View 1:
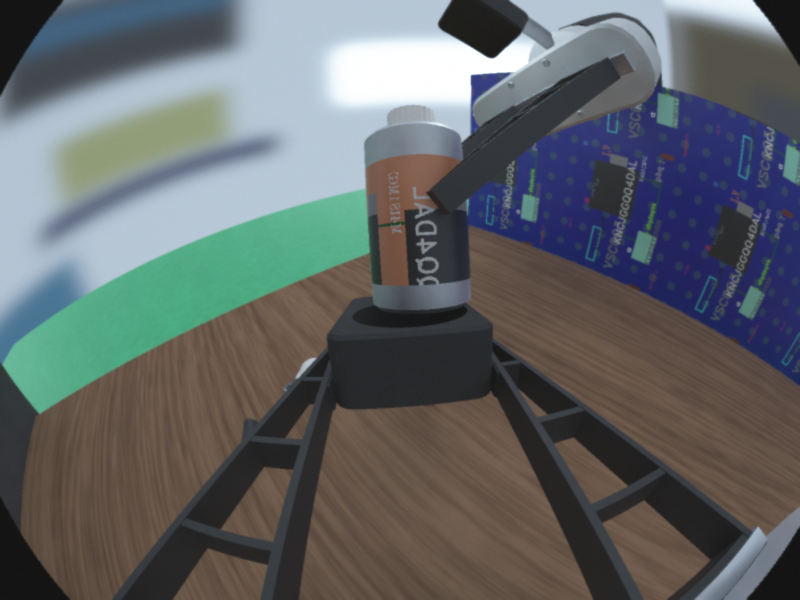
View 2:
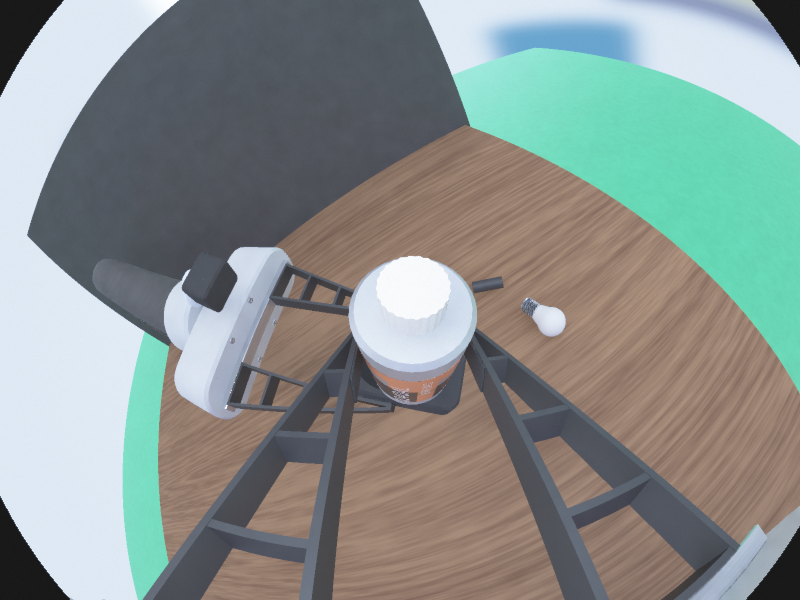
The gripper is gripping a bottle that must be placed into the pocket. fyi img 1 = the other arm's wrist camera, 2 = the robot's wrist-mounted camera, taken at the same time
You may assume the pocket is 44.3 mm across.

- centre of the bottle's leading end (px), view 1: [422, 303]
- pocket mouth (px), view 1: [409, 311]
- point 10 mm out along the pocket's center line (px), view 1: [408, 285]
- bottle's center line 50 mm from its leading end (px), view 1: [415, 186]
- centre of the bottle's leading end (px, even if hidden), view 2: [411, 367]
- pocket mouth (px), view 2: [392, 352]
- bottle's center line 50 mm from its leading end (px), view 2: [412, 332]
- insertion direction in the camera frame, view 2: [0.01, 0.50, 0.87]
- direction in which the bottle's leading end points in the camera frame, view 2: [0.01, 0.50, 0.87]
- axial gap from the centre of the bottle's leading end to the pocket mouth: 0.2 mm
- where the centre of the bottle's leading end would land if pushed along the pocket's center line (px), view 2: [411, 367]
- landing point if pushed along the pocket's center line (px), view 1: [422, 303]
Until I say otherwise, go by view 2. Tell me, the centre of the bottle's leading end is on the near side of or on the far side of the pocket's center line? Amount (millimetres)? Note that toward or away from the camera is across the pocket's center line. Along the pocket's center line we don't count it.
near side, 9.7 mm
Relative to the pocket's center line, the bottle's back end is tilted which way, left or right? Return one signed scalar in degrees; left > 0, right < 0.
0
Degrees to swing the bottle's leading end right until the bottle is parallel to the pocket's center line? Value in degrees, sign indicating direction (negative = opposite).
0
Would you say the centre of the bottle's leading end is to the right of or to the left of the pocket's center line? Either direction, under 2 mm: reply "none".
right
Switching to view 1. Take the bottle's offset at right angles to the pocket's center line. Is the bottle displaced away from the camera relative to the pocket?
Yes
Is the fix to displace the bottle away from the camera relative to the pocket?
No
